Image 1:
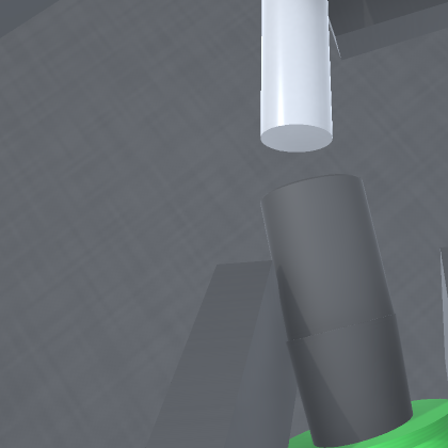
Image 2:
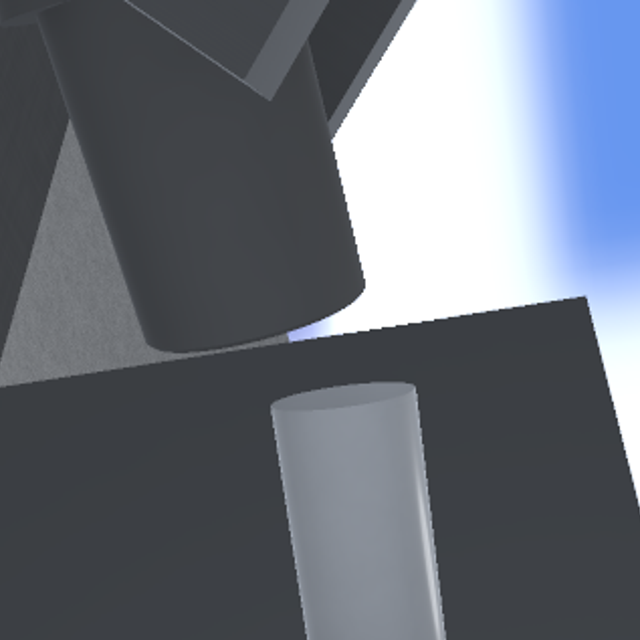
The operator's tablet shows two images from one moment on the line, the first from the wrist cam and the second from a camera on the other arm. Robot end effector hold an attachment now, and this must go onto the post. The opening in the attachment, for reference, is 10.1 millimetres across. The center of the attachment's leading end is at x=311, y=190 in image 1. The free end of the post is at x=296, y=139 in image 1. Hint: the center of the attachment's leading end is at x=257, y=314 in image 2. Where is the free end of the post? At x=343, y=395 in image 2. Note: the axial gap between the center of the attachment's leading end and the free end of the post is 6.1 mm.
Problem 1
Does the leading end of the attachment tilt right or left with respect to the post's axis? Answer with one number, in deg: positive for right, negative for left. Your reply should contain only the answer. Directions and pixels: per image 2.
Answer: 7

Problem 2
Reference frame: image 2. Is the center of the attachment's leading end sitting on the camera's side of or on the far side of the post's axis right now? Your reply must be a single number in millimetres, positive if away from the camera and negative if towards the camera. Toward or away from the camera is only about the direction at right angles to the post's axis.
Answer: -0.4

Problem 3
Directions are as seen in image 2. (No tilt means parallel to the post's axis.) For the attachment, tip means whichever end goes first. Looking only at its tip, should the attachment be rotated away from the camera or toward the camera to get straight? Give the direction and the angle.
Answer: Toward the camera, 9°
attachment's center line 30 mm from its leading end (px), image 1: x=360, y=409
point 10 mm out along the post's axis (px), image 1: x=297, y=208
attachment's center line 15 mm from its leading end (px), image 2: x=187, y=69
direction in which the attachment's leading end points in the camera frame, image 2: [0.21, 0.88, 0.42]
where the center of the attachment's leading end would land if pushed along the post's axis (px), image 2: x=271, y=406
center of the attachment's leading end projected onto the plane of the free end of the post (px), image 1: x=310, y=150

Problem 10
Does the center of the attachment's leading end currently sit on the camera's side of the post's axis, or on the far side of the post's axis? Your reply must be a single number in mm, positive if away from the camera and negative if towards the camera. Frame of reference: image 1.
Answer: 4.4

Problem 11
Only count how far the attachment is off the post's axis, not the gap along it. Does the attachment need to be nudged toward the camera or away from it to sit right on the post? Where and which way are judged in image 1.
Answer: Toward it

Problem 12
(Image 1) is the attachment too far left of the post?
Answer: no
